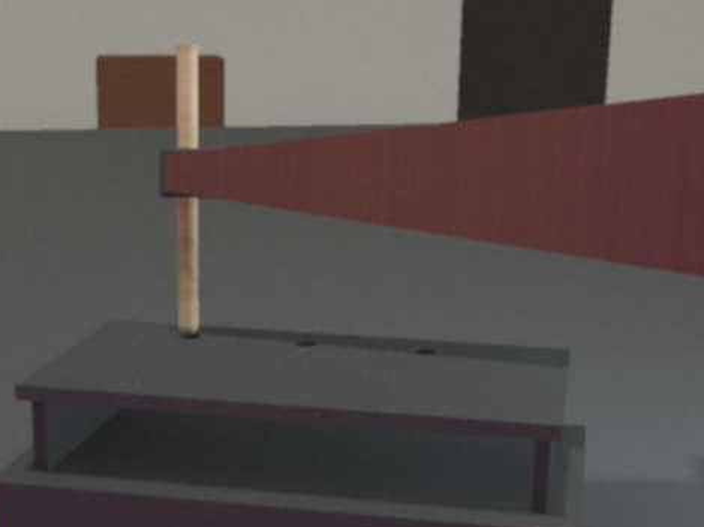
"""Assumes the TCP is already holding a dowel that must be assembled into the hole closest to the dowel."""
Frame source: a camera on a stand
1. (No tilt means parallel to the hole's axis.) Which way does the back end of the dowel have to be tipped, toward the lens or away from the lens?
Toward the lens
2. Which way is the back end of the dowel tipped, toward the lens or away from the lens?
Away from the lens
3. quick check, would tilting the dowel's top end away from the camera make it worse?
yes
